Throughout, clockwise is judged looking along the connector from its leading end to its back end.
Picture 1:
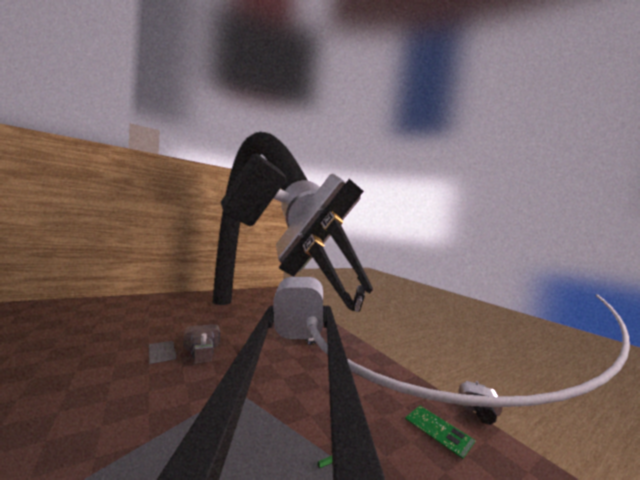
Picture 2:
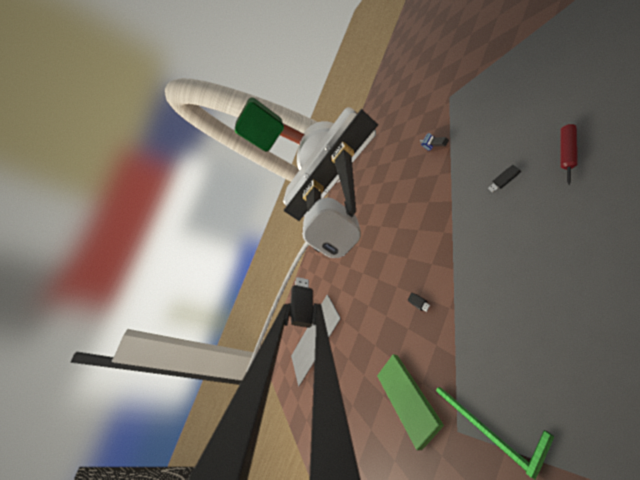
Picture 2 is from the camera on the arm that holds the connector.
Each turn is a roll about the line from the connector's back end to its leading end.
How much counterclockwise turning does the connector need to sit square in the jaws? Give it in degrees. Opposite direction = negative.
-24
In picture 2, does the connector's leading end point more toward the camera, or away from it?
Away
